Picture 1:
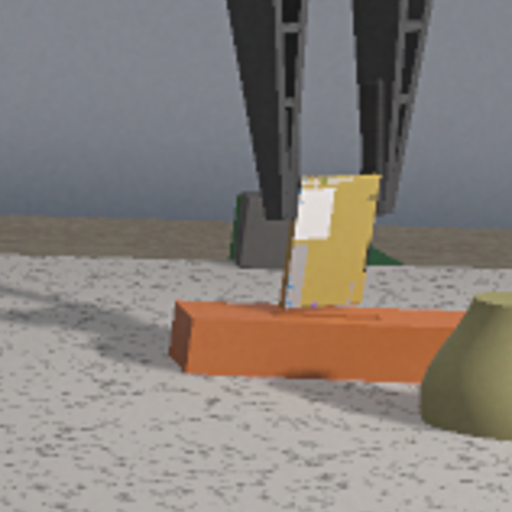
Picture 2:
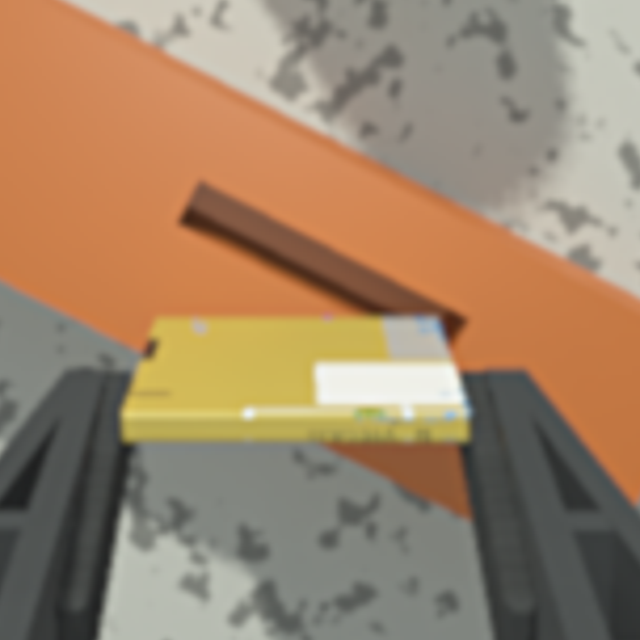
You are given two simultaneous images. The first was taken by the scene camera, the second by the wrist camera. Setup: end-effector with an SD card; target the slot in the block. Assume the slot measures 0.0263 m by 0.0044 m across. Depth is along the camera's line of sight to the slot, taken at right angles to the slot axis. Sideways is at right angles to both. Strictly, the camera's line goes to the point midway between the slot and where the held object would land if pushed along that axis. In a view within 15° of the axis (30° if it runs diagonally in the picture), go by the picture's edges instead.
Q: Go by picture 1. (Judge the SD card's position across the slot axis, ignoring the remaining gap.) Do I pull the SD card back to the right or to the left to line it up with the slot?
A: right

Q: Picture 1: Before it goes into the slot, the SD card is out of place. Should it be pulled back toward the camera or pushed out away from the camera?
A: Pulled back

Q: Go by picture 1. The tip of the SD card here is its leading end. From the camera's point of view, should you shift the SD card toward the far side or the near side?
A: The near side

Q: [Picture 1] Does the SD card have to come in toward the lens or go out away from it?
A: in
